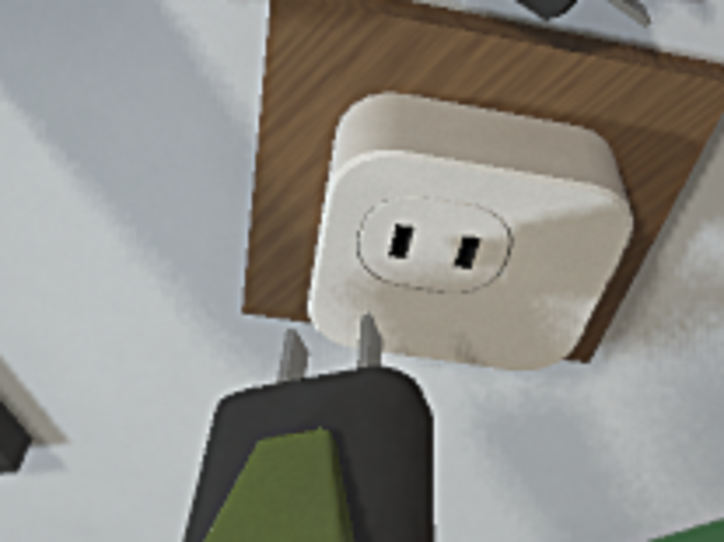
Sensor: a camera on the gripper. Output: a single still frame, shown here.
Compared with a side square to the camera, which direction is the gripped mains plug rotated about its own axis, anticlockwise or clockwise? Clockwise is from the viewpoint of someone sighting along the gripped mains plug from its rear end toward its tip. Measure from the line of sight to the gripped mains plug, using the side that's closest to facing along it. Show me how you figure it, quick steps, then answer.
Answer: Across its tip, its midline runs from (293, 340) to (376, 324)
Square to the camera, that would run from (290, 327) to (378, 337)
So it's rolled about 25° anticlockwise
Answer: anticlockwise
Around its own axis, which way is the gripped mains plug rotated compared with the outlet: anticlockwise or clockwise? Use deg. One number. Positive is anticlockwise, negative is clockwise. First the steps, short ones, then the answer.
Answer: Across its tip, its midline runs from (293, 340) to (376, 324)
Matched to the outlet, that would run from (290, 326) to (378, 338)
So it's rolled about 28° anticlockwise
Answer: 28
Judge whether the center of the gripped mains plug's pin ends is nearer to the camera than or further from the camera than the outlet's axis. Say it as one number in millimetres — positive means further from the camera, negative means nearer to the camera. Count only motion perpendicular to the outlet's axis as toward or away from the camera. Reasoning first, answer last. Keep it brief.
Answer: Tip at (335, 332), outlet at (434, 247)
Gap along the axis ≈ 25.1 mm
Pushed straight in, it lands at (346, 231)
Its miss has a component of 11.2 px nearer to the camera
Scale that way ≈ 4.03 px/mm
Offset = 11.2 / 4.03 = 2.8 mm
Answer: -2.8
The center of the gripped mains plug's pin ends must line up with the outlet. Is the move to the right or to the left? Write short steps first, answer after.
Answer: Tip at (335, 332), outlet at (434, 247)
Gap along the axis ≈ 25.1 mm
Pushed straight in, it lands at (346, 231)
Its miss has a component of 88.2 px to the left
Scale that way ≈ 5.37 px/mm
Offset = 88.2 / 5.37 = 16.4 mm
Answer: right
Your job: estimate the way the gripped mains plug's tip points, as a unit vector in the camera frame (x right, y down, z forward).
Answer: [0.00, -0.65, 0.76]
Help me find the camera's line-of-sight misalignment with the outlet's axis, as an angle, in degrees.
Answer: 42 deg
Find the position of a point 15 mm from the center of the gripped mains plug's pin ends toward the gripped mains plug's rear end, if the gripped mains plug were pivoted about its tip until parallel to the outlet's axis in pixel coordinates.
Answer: (326, 408)
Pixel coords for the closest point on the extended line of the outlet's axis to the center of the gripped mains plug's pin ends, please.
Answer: (435, 348)
